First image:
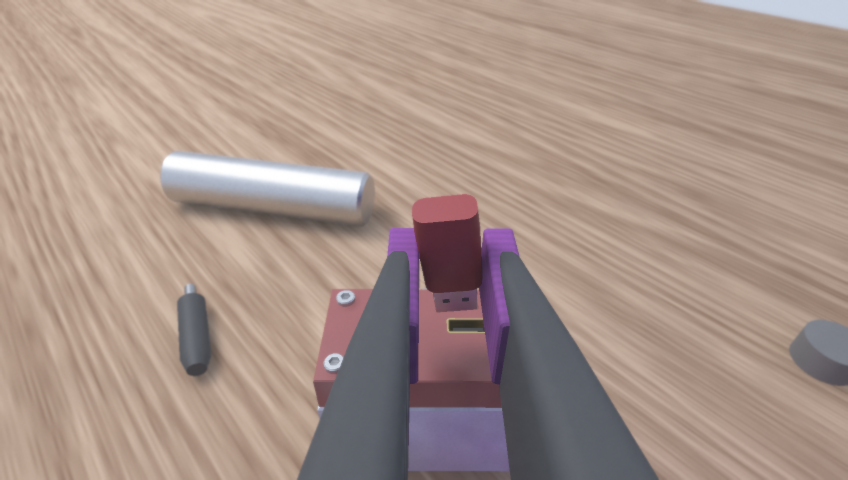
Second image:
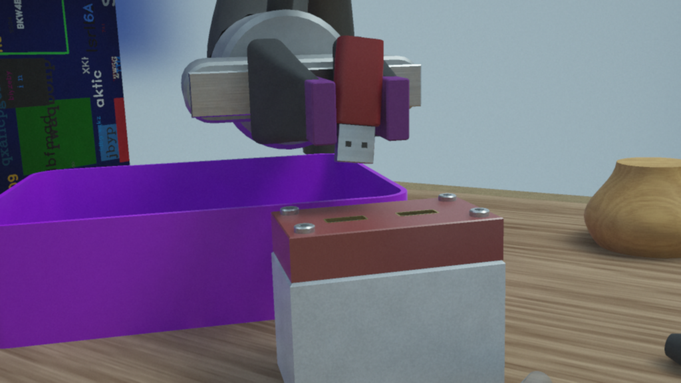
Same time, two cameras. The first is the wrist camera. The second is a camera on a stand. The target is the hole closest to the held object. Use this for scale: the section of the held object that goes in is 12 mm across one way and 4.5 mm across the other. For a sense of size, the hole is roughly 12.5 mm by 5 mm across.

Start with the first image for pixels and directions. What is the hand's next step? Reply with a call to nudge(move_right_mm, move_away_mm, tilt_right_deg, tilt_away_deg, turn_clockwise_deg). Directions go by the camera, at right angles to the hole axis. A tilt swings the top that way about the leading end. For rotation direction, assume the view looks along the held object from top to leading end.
nudge(3.9, 7.0, 6, 10, 0)

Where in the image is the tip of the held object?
(456, 304)

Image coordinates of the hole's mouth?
(468, 325)

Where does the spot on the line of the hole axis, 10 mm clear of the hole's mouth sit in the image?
(470, 304)

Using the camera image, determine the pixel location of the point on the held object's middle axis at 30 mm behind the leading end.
(448, 235)

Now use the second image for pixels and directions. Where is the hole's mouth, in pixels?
(345, 219)

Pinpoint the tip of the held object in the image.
(353, 162)

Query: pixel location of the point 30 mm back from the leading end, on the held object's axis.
(358, 68)

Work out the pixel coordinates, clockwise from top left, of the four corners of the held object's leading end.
(333, 161), (337, 161), (373, 163), (369, 164)

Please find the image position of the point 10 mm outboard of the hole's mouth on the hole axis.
(344, 187)

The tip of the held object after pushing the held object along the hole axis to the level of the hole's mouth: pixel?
(355, 213)

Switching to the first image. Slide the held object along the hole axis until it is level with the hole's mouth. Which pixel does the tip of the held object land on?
(453, 341)

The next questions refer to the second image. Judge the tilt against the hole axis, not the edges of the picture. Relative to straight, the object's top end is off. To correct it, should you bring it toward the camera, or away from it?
toward

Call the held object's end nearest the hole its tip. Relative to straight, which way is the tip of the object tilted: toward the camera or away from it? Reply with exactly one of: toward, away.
toward

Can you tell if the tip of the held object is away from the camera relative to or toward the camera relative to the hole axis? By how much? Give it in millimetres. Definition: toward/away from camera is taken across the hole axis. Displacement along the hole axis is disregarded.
away, 7.4 mm
